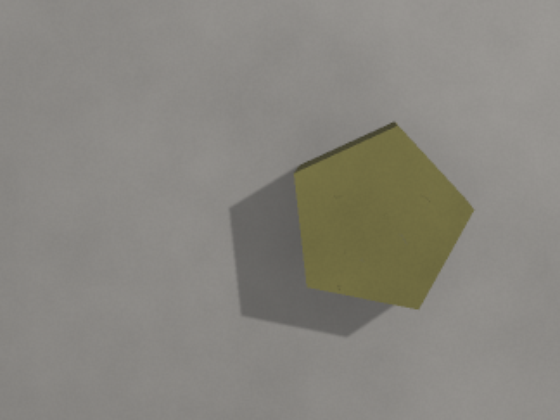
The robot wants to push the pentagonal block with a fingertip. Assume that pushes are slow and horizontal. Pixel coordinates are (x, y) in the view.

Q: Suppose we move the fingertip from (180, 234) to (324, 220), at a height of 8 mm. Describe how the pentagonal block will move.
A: It slides along with almost no turn.
